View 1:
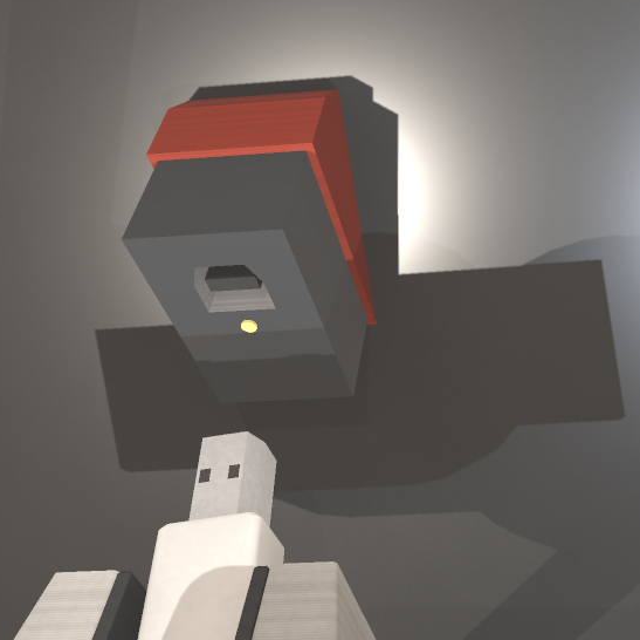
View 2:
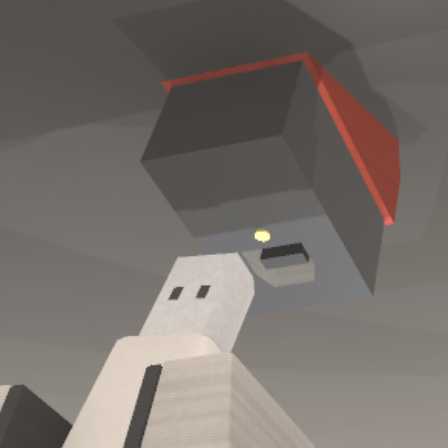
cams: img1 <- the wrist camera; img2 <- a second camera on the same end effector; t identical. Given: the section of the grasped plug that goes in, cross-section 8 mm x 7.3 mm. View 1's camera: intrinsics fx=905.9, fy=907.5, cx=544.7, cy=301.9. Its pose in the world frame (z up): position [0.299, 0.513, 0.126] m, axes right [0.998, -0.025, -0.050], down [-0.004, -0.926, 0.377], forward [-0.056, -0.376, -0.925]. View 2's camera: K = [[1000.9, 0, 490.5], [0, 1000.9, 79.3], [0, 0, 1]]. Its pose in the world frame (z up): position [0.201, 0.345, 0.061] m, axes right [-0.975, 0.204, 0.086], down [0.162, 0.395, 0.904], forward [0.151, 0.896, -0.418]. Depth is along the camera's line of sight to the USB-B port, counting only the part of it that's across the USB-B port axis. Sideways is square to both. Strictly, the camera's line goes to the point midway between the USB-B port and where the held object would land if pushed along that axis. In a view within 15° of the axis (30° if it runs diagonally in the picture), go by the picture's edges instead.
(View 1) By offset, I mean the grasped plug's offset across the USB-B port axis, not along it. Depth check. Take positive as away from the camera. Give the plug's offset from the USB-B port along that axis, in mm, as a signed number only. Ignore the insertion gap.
+13.9

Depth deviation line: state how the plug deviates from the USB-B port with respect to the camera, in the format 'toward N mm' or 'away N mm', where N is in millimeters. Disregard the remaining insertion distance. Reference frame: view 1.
away 13.9 mm

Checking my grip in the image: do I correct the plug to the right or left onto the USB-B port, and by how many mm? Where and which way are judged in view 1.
Left, 6.1 mm

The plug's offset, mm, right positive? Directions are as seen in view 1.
6.1 mm

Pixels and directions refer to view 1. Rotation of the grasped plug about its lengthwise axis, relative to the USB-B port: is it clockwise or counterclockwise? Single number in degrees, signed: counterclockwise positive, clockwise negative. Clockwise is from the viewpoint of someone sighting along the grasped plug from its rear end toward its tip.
0.5

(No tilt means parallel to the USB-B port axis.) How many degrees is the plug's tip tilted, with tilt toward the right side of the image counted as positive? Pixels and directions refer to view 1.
-6.4°
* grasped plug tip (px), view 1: (236,448)
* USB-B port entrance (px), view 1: (231,288)
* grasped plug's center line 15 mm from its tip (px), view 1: (220,560)
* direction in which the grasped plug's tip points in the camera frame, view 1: [-0.10, -0.75, 0.65]
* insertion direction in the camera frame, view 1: [0.01, -0.74, 0.67]
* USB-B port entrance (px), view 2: (282,266)
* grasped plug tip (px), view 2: (221,273)
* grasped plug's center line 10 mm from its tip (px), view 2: (189,344)
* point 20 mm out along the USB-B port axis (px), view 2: (251,394)
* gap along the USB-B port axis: 13.4 mm
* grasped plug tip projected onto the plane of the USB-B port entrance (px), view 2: (246,190)
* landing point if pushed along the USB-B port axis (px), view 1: (259,365)
